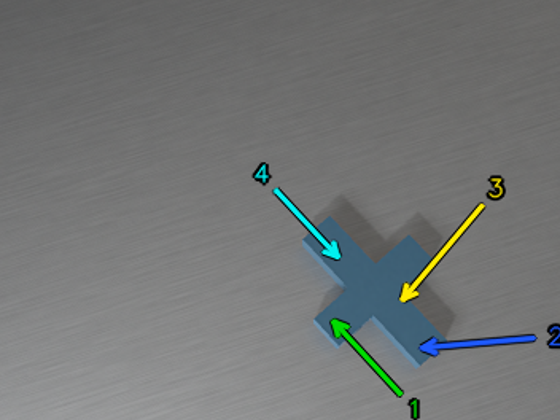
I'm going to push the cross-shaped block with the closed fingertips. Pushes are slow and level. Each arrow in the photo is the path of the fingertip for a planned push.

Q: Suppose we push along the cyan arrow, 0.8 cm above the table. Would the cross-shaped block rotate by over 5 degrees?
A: No.
